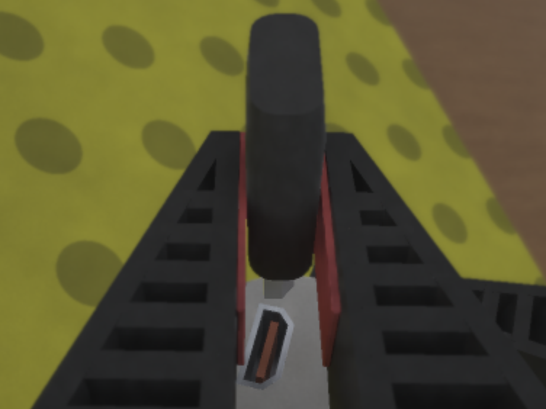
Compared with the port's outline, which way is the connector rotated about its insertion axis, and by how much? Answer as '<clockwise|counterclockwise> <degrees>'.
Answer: counterclockwise 14
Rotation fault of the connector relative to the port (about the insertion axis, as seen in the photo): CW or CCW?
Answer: CCW
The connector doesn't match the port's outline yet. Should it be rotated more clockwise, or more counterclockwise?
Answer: It should be rotated more clockwise.
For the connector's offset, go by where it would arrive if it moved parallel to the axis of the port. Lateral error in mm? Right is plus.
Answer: 1 mm
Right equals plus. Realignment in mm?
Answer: -1 mm
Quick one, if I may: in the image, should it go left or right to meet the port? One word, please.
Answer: left
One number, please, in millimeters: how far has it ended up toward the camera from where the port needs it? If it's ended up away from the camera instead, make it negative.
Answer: -5 mm
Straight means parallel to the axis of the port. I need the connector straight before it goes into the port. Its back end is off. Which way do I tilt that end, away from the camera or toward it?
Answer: Away from the camera.
